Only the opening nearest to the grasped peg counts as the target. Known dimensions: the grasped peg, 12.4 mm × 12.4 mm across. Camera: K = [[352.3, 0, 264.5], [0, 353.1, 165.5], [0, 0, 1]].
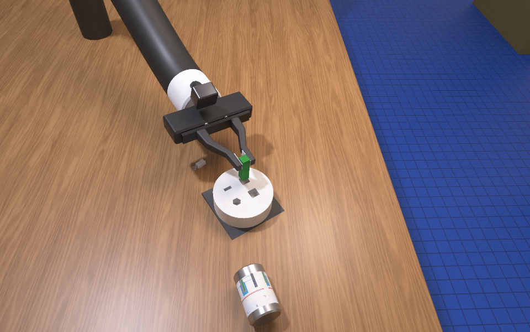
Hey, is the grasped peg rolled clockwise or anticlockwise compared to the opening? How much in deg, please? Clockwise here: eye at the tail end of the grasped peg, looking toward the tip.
Unclear from this view: somewhere between 13.0° clockwise and 23.0° anticlockwise. I'd look again from closer, or from another side.
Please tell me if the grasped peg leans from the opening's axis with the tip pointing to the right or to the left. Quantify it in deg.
0.0°
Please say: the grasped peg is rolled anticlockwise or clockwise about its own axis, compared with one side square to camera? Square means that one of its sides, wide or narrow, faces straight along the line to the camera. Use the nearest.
Anticlockwise
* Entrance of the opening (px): (244,180)
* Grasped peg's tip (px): (243,176)
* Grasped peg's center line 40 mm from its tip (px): (244,160)
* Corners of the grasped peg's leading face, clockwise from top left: (238,175), (245,172), (249,177), (242,181)
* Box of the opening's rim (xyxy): [238, 175, 250, 185]
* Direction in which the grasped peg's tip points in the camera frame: [-0.07, 0.61, 0.79]
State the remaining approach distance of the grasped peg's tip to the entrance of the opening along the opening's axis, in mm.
Can't tell exactly at this size: about 0 to 27 mm. A closer look would settle it.
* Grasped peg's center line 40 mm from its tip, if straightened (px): (244,160)
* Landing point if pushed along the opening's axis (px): (243,180)
